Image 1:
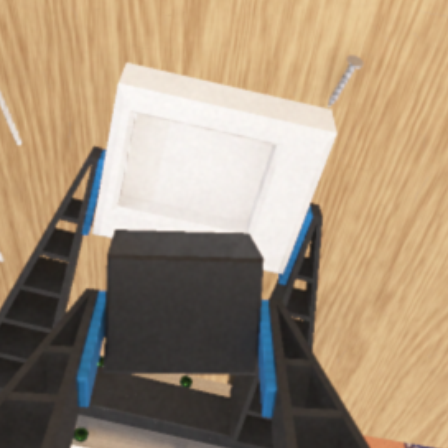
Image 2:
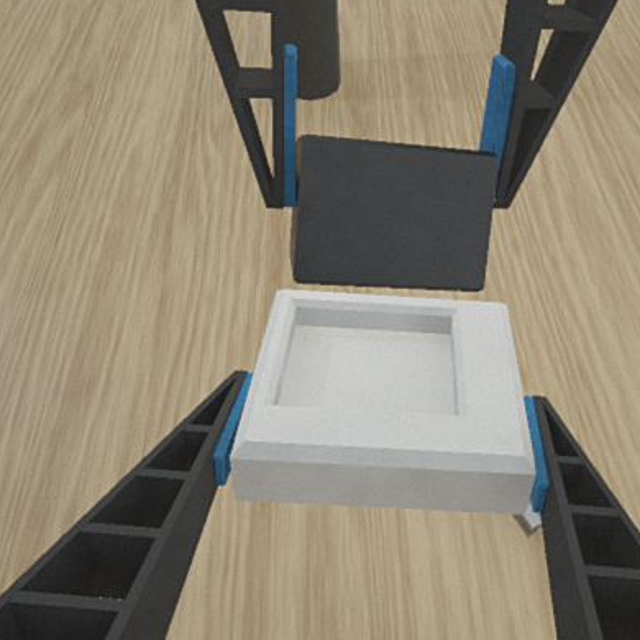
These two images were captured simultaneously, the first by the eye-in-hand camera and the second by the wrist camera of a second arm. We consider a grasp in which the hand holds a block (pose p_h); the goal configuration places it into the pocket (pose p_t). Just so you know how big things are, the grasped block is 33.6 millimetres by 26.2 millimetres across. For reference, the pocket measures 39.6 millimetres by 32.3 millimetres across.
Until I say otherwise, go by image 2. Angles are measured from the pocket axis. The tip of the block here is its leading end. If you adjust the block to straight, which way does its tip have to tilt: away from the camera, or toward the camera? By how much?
Away from the camera, 26 degrees

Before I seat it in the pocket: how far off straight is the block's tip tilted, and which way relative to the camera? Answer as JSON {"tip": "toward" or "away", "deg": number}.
{"tip": "toward", "deg": 26}

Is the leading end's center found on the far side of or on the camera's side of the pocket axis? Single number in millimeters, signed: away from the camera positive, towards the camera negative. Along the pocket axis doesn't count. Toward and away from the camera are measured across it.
-10

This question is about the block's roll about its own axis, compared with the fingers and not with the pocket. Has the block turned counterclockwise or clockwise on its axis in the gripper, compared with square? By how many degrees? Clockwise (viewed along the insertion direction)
counterclockwise, 1°

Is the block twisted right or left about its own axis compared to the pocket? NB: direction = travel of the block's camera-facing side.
right

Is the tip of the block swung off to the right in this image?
No.

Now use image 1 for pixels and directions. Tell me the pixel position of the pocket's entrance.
[193, 179]

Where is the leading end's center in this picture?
[180, 281]

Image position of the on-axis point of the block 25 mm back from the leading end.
[183, 317]

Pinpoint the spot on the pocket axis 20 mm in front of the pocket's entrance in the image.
[188, 223]

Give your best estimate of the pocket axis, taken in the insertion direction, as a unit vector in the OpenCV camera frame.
[0.06, -0.51, 0.86]

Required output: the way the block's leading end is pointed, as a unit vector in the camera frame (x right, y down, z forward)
[-0.07, -0.10, 0.99]

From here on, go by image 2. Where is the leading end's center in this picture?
[379, 274]

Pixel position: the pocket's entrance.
[371, 352]

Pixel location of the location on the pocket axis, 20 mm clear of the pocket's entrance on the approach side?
[374, 283]

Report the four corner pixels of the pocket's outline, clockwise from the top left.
[295, 302], [453, 311], [460, 410], [272, 400]

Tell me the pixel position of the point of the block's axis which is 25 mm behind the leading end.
[390, 142]

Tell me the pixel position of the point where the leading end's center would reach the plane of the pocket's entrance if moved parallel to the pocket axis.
[372, 385]

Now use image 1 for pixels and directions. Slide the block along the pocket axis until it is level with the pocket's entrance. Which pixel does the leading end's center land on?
[189, 208]

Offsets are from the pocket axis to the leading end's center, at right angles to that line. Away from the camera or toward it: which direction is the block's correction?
Toward the camera.

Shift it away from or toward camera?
Toward
